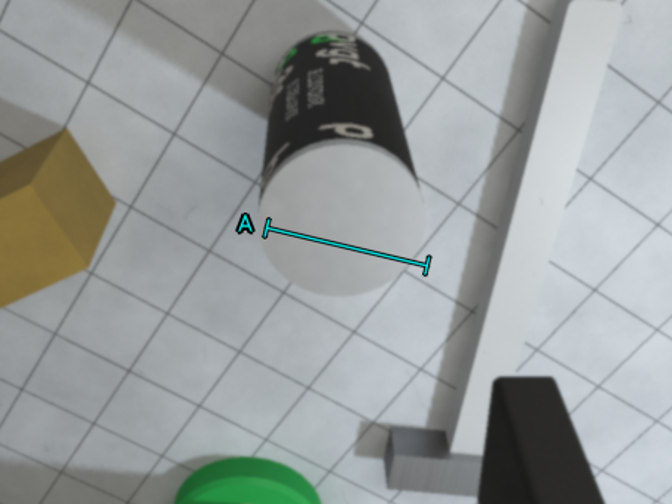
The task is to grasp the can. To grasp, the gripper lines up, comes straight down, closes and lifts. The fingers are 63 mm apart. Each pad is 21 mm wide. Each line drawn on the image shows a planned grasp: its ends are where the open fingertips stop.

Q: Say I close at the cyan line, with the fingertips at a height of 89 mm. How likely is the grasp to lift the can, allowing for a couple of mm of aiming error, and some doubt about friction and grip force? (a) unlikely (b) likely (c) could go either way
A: a
